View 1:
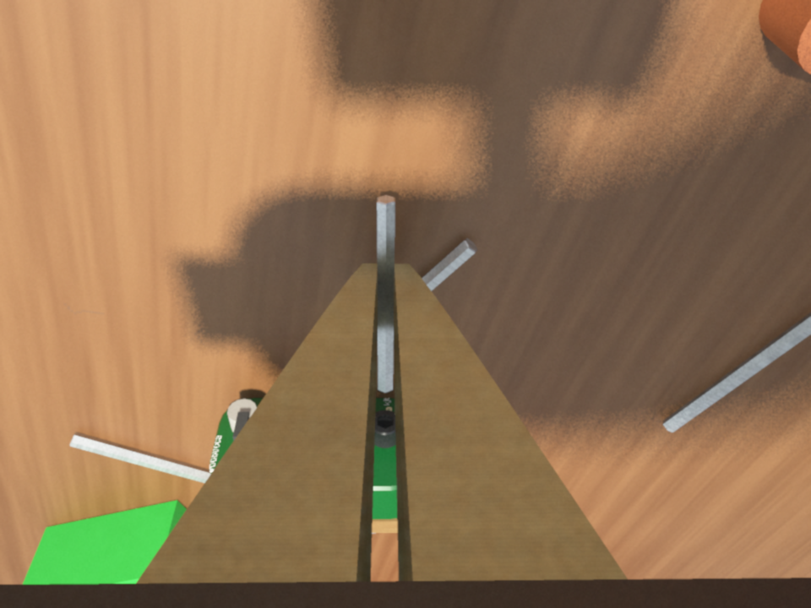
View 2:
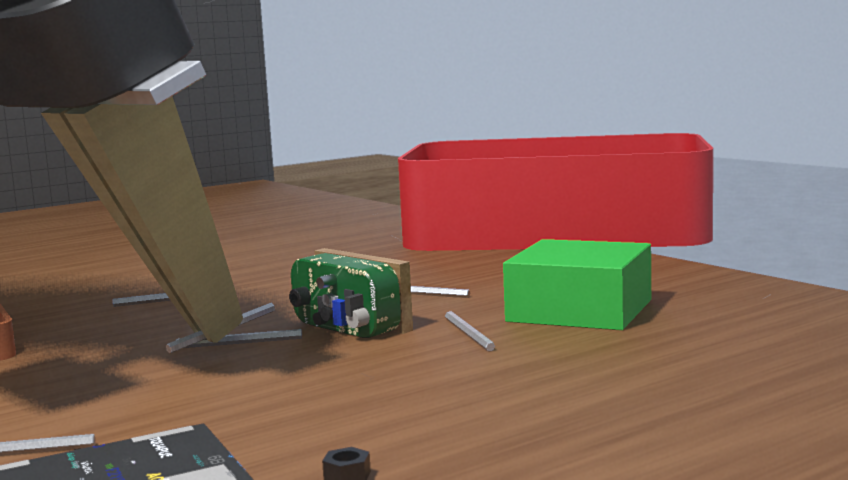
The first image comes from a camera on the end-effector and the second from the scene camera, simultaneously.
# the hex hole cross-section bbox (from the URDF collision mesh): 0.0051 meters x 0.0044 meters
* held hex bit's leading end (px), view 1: (385, 387)
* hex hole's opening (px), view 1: (385, 421)
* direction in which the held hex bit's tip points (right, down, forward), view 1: [-0.02, 0.81, 0.59]
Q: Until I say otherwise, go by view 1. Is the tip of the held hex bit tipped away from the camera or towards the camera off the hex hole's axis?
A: towards
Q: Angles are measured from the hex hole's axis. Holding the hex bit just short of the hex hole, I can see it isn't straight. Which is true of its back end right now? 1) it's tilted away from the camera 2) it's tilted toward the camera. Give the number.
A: 1
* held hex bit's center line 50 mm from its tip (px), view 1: (386, 219)
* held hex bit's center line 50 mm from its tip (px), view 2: (178, 344)
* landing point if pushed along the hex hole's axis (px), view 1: (385, 417)
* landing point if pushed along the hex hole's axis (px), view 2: (294, 301)
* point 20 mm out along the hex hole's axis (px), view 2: (259, 307)
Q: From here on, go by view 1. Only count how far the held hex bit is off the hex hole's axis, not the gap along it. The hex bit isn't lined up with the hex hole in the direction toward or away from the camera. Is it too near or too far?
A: Too far
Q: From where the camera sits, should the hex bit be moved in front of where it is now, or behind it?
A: in front
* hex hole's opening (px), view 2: (294, 298)
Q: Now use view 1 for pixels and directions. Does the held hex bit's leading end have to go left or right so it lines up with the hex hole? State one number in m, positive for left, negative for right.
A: 0.0000
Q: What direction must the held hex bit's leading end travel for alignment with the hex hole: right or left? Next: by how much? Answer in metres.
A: 0.0000 m
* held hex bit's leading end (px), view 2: (272, 307)
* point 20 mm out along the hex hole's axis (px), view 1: (385, 372)
